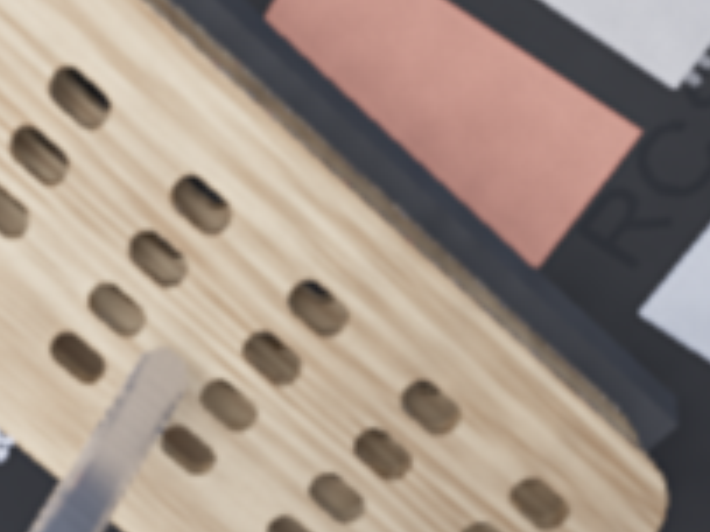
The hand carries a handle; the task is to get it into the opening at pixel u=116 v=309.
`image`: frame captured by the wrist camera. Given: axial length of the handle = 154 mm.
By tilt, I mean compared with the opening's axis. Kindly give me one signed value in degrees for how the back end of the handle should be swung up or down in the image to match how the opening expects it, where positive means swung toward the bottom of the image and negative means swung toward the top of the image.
-14°
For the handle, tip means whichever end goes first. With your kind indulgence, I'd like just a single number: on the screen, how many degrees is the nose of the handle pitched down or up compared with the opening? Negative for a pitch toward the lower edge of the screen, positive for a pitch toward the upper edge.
+14°
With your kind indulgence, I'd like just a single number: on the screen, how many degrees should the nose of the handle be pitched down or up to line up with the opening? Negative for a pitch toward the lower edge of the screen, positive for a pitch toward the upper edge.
-14°
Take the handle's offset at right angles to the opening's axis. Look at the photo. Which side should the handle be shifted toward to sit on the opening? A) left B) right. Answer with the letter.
A
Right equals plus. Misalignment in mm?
8.9 mm
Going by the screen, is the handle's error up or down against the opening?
The error is down on the screen.
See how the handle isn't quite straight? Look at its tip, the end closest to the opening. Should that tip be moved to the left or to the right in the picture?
Left
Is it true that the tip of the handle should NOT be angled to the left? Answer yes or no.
no
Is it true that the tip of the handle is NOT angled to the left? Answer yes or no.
yes
